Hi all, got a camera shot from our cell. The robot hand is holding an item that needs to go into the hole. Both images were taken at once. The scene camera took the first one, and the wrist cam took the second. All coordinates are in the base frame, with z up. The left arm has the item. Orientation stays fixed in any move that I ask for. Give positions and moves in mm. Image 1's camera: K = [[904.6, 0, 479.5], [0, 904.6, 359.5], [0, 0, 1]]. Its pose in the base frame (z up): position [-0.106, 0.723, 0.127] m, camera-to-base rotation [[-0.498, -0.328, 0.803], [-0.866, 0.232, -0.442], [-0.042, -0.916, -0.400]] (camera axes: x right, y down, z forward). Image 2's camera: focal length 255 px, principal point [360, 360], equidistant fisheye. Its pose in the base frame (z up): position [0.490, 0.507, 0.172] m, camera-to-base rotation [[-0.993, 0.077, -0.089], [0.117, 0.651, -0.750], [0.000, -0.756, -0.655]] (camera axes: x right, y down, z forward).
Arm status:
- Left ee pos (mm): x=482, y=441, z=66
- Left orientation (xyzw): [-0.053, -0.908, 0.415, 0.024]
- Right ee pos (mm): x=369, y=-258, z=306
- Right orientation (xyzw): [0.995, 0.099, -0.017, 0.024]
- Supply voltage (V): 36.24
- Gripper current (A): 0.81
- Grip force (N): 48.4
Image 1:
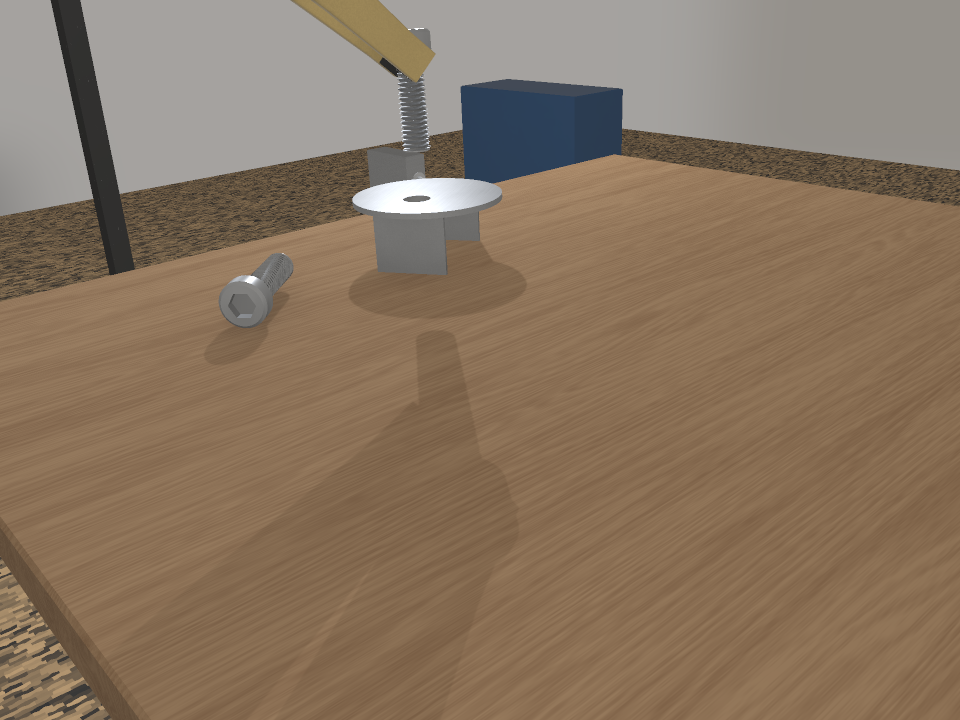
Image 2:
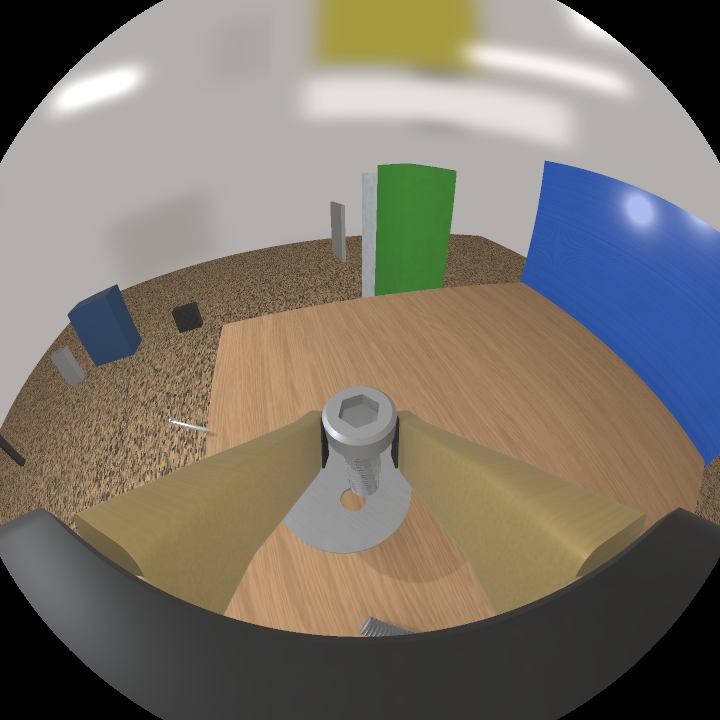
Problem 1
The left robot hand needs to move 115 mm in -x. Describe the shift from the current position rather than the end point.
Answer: x=-115, y=0, z=0
